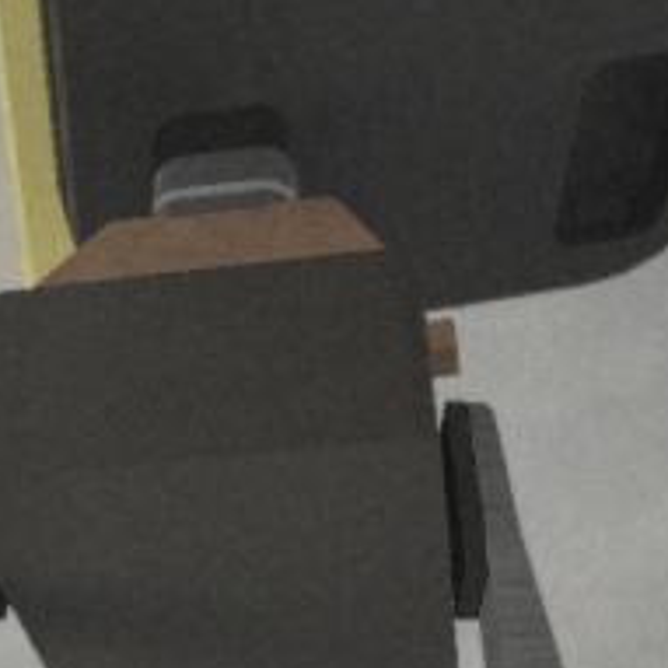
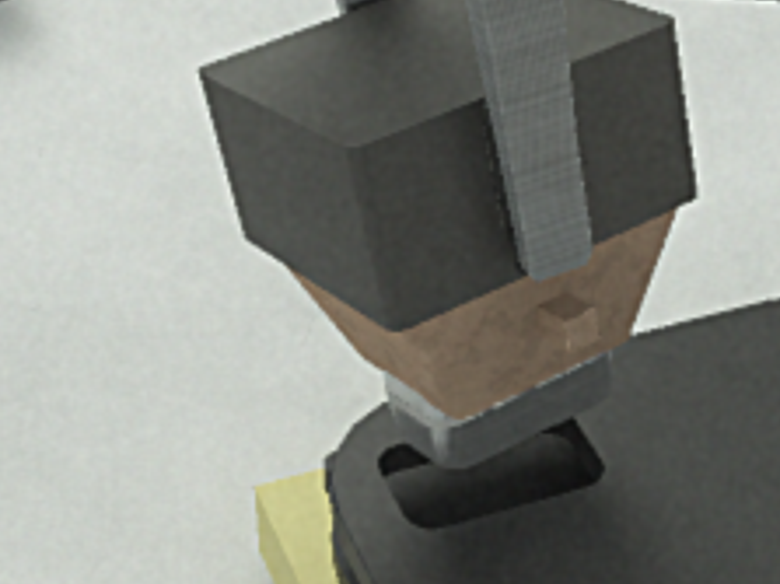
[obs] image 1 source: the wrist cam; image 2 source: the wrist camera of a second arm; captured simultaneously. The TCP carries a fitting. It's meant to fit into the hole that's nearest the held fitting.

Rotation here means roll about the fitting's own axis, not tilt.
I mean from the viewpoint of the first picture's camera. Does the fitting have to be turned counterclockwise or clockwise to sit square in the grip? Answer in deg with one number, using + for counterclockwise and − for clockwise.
-9
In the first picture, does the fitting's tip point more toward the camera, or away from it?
Away
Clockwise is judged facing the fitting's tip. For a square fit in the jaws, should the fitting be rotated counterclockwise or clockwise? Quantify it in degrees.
Counterclockwise, 9°
